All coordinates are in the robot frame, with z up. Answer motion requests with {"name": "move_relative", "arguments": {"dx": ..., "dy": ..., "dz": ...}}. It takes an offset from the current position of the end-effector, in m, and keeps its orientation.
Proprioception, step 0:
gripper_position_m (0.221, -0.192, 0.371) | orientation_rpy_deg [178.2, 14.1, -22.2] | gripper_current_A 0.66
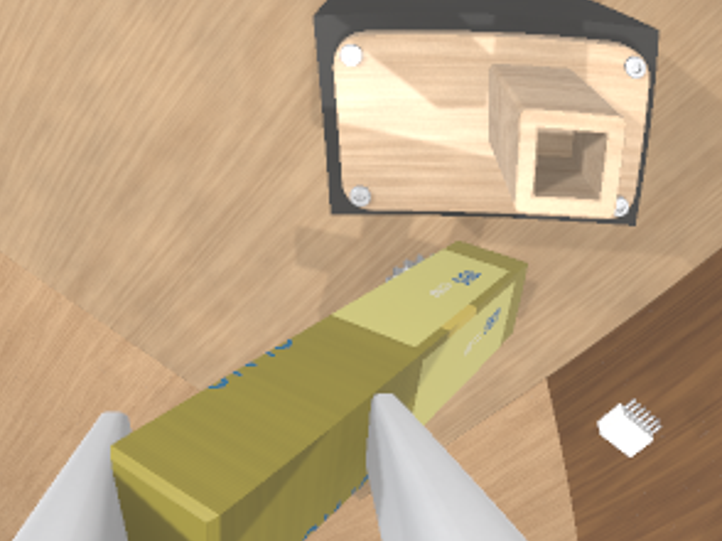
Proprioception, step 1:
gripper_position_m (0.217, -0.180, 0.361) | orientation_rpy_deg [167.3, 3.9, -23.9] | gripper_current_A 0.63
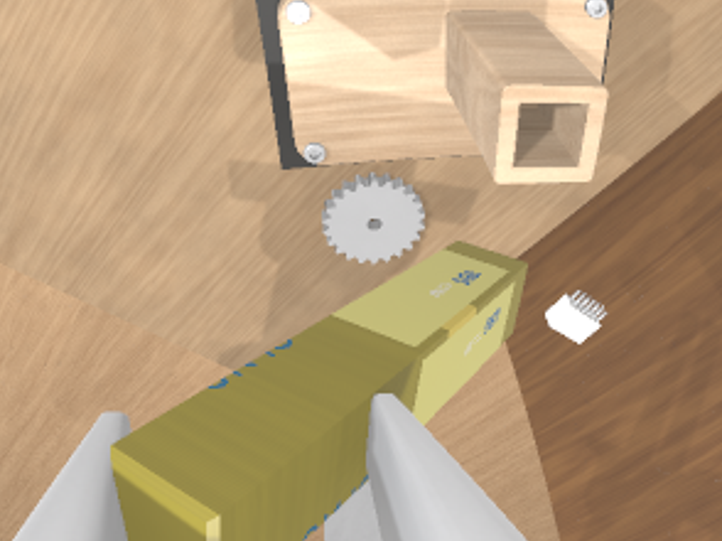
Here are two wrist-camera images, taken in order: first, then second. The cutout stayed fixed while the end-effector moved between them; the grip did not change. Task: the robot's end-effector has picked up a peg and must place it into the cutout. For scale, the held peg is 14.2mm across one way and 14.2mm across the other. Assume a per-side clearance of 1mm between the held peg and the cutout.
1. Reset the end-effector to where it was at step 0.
{"name": "move_relative", "arguments": {"dx": 0.004, "dy": -0.012, "dz": 0.010}}
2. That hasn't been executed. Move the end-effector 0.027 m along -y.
{"name": "move_relative", "arguments": {"dx": 0.000, "dy": -0.027, "dz": 0.000}}
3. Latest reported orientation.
[167.3, 3.9, -23.9]
